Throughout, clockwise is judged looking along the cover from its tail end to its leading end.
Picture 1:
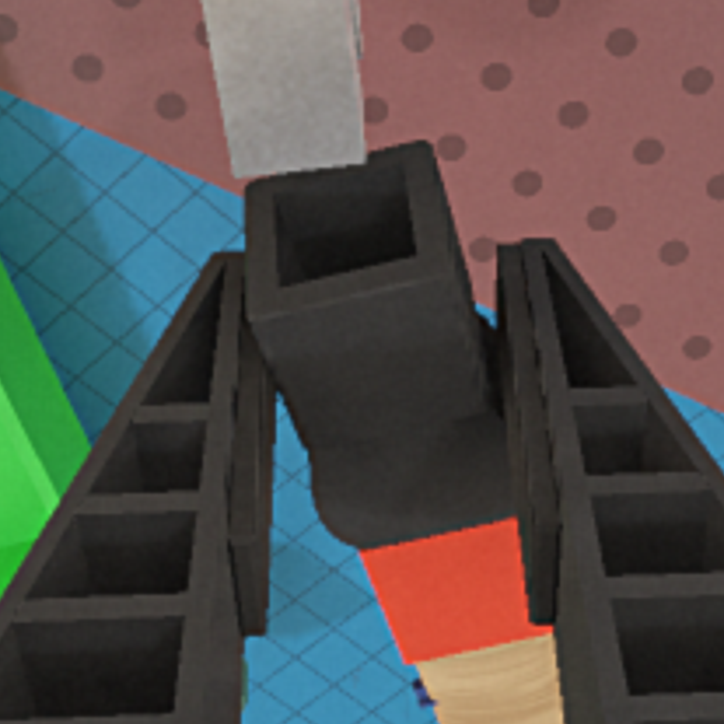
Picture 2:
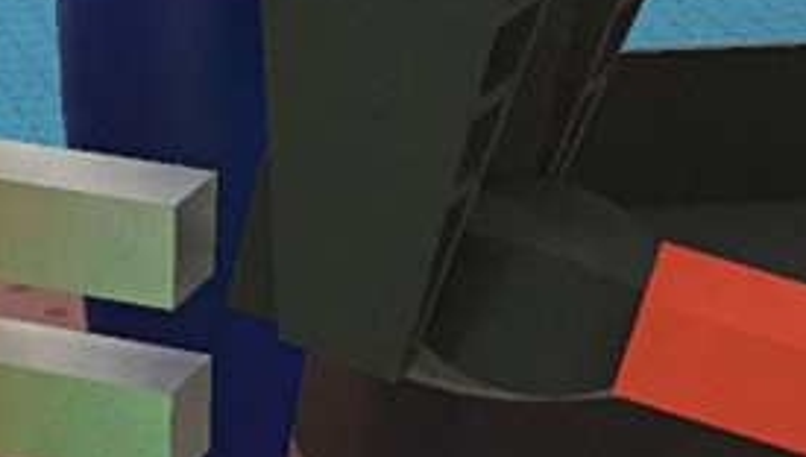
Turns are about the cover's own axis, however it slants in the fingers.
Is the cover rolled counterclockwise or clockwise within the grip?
Clockwise
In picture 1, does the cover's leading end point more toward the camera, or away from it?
Toward
